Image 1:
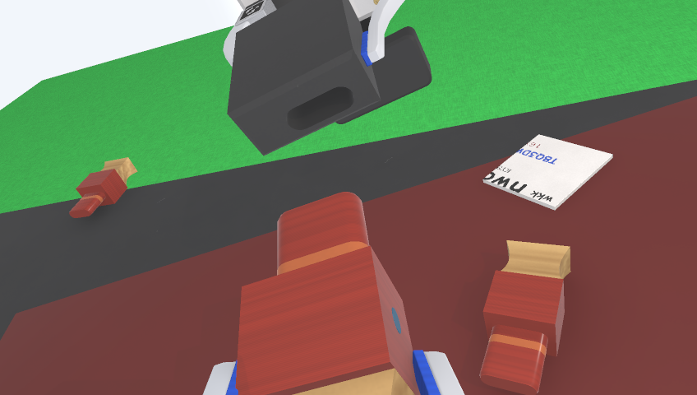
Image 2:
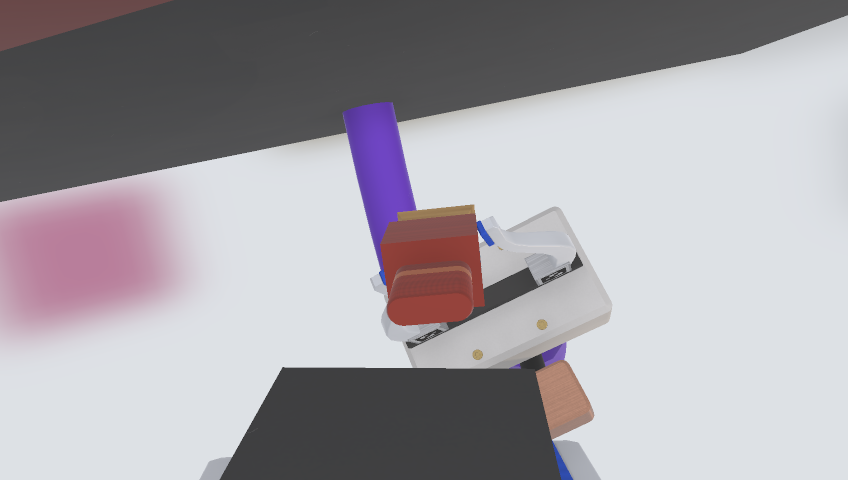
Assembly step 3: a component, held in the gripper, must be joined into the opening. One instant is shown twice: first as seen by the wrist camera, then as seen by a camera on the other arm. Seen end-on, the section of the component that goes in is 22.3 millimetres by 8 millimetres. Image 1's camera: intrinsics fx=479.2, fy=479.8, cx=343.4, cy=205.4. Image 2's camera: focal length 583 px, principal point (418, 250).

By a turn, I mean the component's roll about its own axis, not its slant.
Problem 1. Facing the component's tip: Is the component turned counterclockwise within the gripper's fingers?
no
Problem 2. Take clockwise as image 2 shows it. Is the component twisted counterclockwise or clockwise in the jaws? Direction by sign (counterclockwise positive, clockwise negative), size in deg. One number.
-21.6
